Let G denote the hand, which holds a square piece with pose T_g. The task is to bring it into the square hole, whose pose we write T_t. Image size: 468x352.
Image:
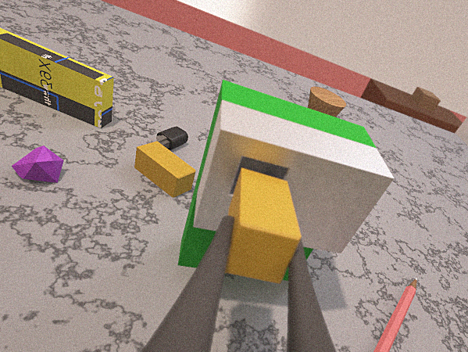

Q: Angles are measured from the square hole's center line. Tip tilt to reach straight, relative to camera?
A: 12° toward the camera.
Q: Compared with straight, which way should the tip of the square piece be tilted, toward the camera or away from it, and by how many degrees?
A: Toward the camera, 12°
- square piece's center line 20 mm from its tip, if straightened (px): [260, 227]
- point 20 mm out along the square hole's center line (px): [261, 212]
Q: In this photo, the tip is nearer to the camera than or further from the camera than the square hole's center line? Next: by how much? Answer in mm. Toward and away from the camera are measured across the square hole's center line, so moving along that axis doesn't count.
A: further, 2 mm
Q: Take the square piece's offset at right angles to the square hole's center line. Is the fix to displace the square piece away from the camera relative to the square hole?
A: No
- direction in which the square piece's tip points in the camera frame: [-0.11, -0.51, 0.85]
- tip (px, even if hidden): [257, 194]
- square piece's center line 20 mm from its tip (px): [259, 218]
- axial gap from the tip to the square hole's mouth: 6 mm
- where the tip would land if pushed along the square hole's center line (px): [256, 186]
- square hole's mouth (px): [258, 182]
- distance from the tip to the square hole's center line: 2 mm
